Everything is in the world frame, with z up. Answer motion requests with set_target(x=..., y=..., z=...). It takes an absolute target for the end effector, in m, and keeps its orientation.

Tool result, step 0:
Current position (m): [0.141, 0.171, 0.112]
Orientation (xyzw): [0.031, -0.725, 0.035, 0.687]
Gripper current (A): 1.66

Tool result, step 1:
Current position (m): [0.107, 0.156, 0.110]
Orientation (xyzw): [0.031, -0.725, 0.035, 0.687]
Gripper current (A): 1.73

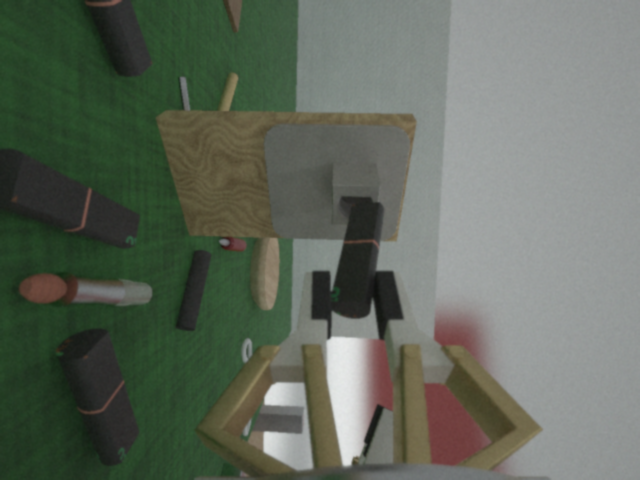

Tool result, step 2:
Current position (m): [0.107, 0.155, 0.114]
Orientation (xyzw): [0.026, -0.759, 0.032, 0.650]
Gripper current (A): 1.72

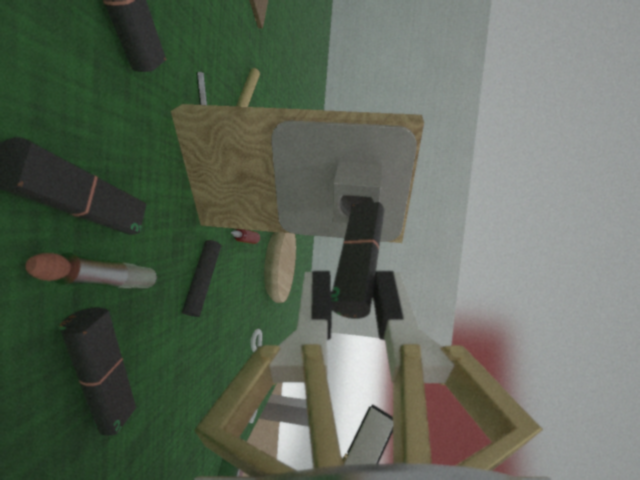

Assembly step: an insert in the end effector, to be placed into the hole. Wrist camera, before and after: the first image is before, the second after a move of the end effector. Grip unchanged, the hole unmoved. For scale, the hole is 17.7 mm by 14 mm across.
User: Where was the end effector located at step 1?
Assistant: [0.107, 0.156, 0.110]
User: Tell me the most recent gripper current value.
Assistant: 1.72 A
